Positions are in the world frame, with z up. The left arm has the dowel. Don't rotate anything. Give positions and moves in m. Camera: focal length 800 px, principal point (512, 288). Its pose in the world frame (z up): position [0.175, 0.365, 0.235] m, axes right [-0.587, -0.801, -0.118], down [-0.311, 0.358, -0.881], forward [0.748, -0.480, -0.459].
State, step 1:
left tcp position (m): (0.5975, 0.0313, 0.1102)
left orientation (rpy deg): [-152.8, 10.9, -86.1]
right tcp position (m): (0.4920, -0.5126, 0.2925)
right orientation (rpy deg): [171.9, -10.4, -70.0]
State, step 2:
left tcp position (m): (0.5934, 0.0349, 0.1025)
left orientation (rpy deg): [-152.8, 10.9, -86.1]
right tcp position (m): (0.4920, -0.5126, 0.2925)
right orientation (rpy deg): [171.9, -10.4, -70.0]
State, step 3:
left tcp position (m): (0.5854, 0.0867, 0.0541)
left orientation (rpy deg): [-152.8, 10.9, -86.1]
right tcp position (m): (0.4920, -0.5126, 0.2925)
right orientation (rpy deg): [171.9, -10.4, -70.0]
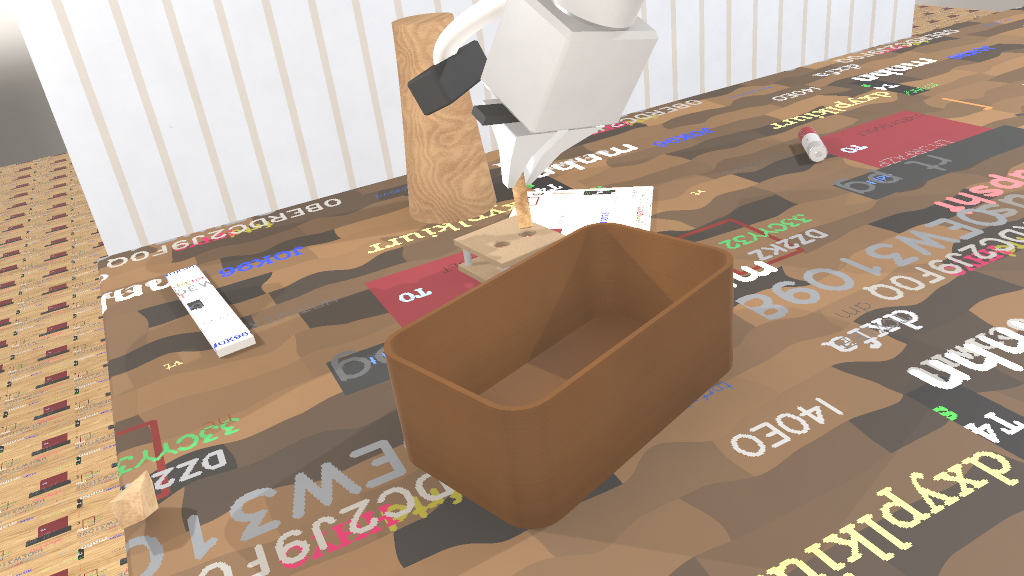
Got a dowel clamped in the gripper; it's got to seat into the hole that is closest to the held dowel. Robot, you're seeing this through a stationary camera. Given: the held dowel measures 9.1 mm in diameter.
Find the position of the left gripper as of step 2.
(0.5934, 0.0349, 0.1025)
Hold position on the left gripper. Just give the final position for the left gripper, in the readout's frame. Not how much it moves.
(0.5854, 0.0867, 0.0541)
